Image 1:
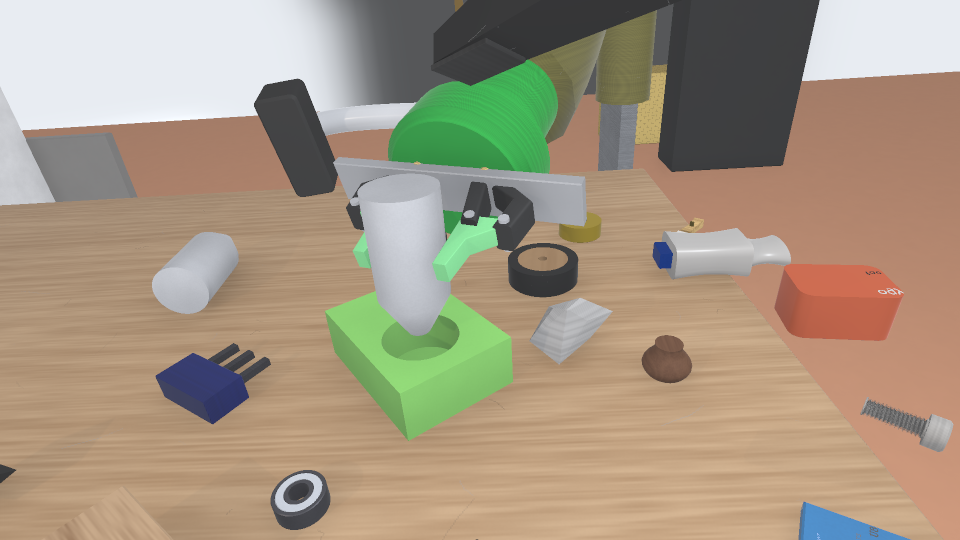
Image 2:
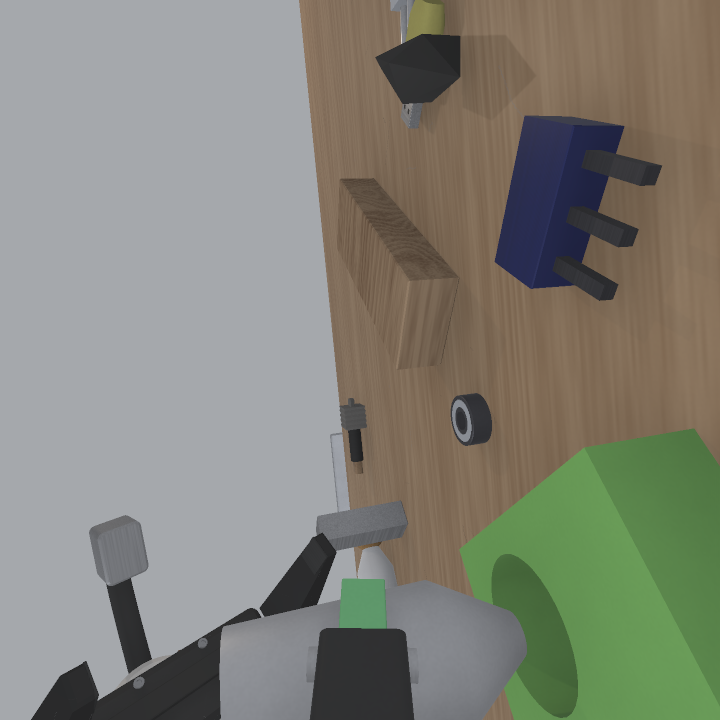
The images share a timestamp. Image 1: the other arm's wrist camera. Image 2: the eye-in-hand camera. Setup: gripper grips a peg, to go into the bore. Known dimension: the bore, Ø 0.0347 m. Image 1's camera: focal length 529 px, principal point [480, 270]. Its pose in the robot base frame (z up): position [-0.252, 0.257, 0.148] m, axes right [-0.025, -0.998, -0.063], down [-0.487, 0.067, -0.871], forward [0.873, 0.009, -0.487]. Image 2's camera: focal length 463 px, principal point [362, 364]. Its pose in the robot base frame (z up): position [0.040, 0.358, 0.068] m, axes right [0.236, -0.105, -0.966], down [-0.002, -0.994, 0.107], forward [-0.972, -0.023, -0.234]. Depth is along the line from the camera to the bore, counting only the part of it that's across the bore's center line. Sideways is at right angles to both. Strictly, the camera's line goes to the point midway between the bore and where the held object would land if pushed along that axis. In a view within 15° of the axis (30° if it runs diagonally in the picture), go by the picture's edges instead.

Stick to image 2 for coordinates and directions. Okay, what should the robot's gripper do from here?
It's lined up and straight, so slide it straight in.
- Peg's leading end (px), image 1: [419, 328]
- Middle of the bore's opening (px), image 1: [420, 335]
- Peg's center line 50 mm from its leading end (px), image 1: [404, 225]
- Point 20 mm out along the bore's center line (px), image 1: [415, 297]
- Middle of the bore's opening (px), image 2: [528, 630]
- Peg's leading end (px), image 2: [514, 633]
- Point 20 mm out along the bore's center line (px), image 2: [452, 650]
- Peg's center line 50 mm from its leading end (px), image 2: [307, 690]
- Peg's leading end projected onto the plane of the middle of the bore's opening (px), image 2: [528, 630]
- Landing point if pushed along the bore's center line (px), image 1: [420, 335]
